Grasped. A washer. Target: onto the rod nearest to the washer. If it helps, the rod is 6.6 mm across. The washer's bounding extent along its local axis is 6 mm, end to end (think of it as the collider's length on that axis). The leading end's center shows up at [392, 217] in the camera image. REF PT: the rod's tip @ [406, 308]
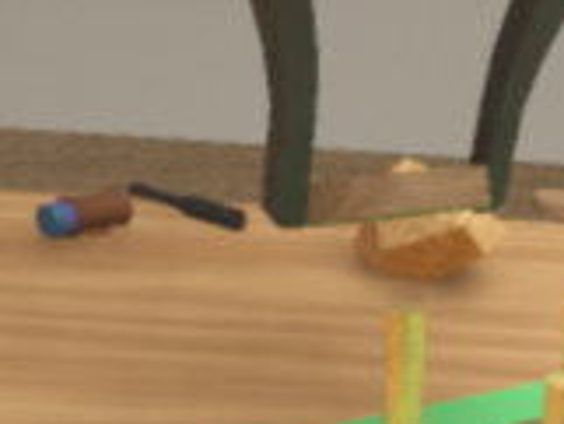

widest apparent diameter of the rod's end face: 39 px
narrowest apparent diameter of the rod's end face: 11 px
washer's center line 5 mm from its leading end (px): [388, 186]
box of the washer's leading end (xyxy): [294, 206, 490, 228]
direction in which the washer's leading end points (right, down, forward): [0.11, 0.98, 0.14]
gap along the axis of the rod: 15.5 mm
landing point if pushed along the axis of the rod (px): [390, 310]
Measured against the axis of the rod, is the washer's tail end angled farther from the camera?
yes
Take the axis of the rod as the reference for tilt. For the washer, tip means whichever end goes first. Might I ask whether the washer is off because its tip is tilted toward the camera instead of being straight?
Yes
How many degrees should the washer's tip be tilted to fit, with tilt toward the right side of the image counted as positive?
-8°
